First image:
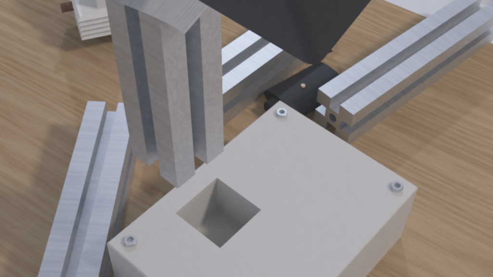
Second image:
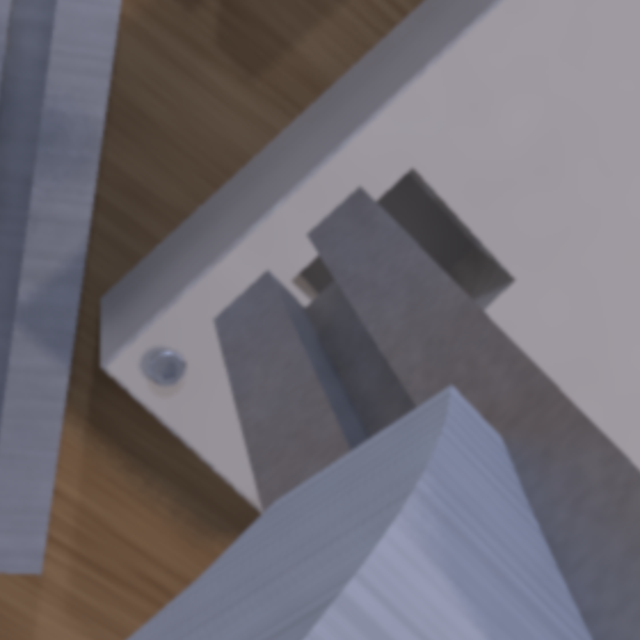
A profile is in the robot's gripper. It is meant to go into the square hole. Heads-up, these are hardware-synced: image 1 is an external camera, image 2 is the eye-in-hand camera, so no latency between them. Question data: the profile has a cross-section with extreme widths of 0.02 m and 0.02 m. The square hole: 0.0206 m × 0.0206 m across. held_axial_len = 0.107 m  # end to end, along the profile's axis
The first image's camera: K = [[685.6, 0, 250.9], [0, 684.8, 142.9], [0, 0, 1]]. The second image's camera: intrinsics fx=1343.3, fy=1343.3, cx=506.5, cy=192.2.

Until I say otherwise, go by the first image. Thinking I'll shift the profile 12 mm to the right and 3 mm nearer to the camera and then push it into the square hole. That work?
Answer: Yes. It's already straight, so go ahead.
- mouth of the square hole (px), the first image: x=218, y=211
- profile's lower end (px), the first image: x=178, y=152
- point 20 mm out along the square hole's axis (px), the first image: x=217, y=175
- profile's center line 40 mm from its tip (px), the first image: x=168, y=55
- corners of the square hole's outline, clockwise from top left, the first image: x=175, y=213, x=217, y=177, x=261, y=209, x=220, y=248
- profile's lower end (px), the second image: x=352, y=319
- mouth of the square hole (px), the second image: x=406, y=280
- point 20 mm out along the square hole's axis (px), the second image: x=444, y=324
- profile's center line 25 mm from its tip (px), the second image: x=400, y=397
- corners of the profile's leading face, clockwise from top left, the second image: x=213, y=319, x=360, y=185, x=483, y=319, x=344, y=449
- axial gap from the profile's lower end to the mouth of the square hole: 28 mm
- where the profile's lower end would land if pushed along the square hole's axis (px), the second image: x=311, y=256
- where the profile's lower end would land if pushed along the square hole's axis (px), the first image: x=182, y=205
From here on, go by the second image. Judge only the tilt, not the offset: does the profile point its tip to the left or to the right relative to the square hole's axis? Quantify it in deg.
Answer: right, 1°
